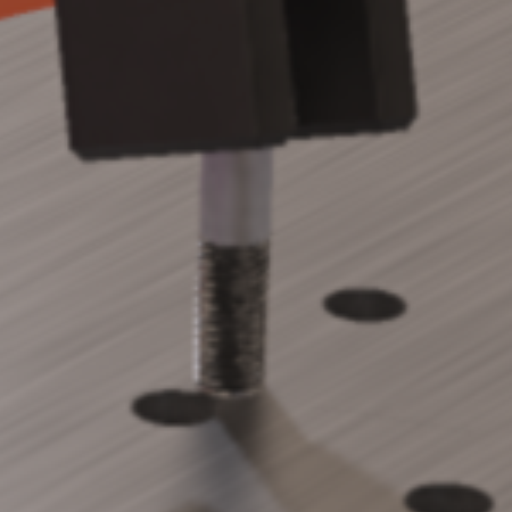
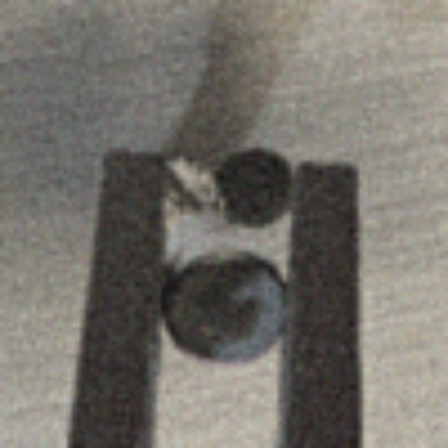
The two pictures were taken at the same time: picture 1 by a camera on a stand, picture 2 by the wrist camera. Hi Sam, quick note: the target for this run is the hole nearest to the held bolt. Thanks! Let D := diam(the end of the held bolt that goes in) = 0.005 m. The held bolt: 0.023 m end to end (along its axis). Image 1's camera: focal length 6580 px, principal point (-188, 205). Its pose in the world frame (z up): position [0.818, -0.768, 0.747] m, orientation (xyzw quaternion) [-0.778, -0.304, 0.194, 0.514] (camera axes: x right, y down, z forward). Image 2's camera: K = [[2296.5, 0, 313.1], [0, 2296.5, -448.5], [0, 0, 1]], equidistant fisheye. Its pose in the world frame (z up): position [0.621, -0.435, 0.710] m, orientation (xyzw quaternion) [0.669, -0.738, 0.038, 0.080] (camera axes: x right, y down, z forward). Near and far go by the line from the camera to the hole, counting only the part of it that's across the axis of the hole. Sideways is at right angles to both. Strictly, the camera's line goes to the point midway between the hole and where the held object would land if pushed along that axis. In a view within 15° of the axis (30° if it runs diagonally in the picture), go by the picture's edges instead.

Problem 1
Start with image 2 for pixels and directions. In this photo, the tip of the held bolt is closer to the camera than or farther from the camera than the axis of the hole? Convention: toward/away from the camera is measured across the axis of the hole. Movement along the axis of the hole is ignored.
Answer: Closer

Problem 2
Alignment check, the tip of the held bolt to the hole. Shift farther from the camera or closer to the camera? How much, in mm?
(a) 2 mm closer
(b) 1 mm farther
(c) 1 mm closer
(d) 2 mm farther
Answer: d

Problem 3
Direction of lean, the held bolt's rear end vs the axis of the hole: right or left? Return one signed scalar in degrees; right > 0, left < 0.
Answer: 0.7

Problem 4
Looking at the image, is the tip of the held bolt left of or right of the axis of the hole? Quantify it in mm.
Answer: Left, 5 mm

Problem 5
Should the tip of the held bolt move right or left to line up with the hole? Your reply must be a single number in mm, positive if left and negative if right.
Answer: -5

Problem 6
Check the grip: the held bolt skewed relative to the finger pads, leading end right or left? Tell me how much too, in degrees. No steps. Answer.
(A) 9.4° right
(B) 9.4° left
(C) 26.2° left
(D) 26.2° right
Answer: B

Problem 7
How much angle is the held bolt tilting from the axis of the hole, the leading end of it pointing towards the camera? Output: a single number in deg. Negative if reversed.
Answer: 0.0

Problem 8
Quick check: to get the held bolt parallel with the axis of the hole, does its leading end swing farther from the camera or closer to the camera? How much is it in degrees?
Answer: 0.0°
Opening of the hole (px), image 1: (174, 408)
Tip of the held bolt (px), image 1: (229, 384)
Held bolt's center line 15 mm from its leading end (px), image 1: (236, 182)
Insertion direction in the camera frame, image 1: [-0.01, 0.92, 0.40]
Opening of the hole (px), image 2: (255, 188)
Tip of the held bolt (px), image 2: (180, 192)
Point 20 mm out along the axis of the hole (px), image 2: (302, 290)
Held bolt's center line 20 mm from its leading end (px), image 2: (221, 294)
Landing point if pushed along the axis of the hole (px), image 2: (180, 191)
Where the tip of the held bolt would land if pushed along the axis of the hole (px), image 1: (229, 386)

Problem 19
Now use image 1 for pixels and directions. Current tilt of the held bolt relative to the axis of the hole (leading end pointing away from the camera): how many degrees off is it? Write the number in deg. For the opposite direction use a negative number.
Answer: 0.6

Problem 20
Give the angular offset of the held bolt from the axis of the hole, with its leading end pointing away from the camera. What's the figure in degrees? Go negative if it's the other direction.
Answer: 0.6
